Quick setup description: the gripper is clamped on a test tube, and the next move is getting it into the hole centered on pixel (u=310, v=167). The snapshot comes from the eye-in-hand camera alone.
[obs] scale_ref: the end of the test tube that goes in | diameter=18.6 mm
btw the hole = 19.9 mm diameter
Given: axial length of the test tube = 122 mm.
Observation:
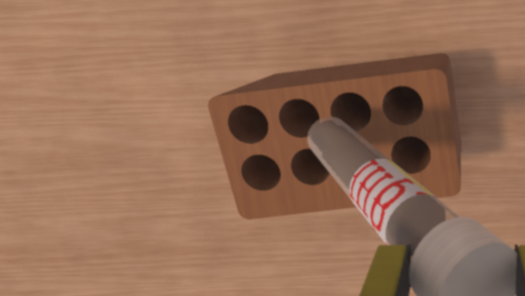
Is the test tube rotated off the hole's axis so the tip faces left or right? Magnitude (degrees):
Left, 33°
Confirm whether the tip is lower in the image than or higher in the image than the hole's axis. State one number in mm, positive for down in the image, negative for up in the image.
-20.9
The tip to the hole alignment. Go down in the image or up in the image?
Down
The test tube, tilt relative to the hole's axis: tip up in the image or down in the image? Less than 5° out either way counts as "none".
none
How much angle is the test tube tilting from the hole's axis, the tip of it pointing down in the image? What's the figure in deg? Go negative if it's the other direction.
-1
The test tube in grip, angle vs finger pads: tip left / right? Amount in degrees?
Left, 33°
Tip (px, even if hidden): (328, 136)
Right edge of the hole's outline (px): (330, 167)
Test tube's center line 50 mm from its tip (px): (365, 174)
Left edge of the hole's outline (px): (290, 167)
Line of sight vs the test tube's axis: 22°
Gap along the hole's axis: 13.6 mm
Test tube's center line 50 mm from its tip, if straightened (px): (281, 182)
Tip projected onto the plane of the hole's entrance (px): (336, 127)
